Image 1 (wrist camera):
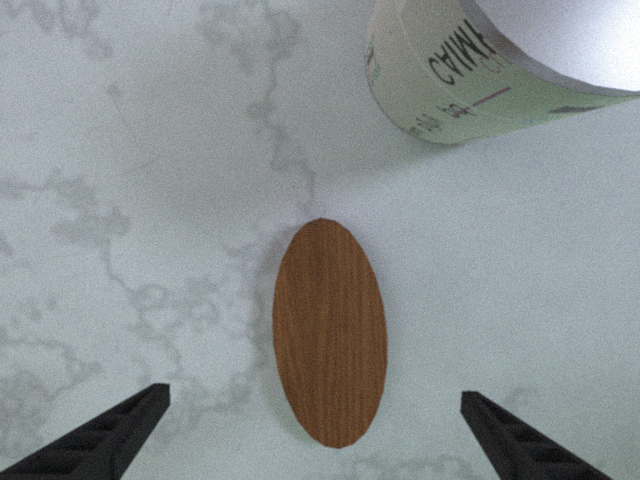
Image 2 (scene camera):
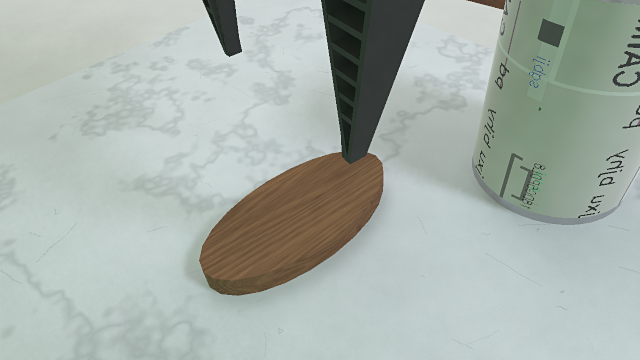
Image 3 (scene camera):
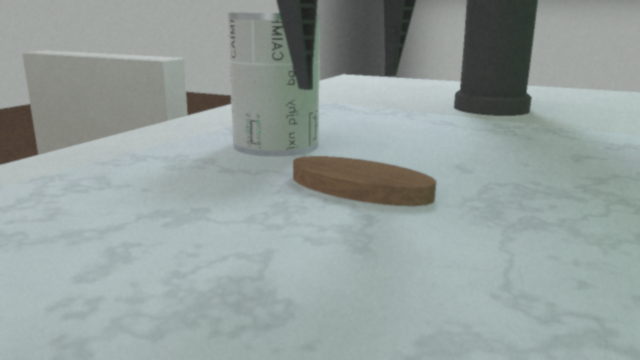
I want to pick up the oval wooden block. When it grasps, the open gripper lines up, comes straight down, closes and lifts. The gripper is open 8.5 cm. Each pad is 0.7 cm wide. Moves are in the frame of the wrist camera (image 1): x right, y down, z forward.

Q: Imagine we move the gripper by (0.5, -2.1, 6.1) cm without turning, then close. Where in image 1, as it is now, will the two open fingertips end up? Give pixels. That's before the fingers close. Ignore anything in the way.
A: (232, 294) and (425, 299)

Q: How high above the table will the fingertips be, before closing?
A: 0.6 cm

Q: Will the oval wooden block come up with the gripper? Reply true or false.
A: true
